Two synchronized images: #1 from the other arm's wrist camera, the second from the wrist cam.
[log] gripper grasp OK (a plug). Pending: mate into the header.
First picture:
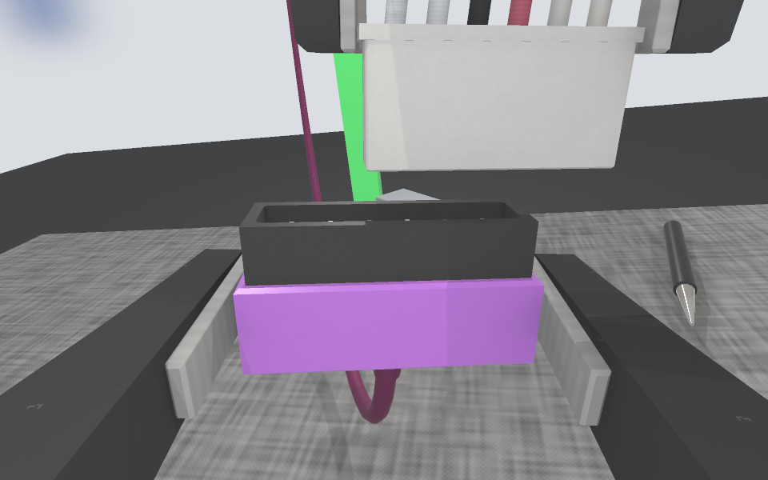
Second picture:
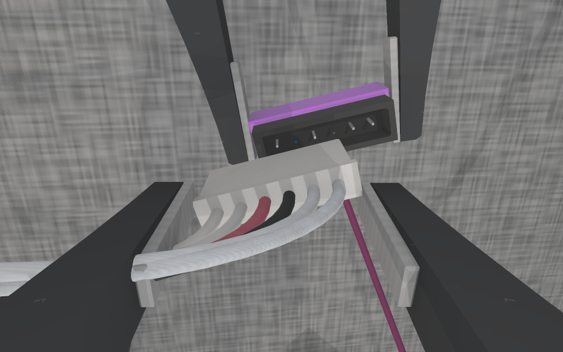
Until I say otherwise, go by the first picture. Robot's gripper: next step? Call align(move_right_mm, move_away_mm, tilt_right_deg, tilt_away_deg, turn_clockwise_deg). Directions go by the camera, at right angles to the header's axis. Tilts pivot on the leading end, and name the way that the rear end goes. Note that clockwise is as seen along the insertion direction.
align(-14.9, -6.8, 0, 0, 1)
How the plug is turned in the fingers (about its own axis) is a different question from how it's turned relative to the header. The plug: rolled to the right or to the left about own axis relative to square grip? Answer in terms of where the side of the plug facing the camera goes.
right
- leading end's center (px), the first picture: (485, 164)
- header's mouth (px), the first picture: (388, 211)
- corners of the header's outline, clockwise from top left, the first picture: (264, 205), (503, 201), (522, 218), (254, 223)
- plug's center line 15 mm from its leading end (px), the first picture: (494, 65)
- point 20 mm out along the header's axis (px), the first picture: (389, 75)
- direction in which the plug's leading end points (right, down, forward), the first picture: [-0.01, 0.94, 0.35]
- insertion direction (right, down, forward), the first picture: [-0.01, 0.94, 0.35]
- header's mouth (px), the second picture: (325, 136)
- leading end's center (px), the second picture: (277, 167)
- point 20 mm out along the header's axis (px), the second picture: (335, 160)
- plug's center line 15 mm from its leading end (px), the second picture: (277, 189)
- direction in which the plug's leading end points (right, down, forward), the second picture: [-0.01, -0.40, 0.92]
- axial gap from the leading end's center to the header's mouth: 6.4 mm
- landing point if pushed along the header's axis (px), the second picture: (277, 159)
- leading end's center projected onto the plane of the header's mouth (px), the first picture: (482, 203)
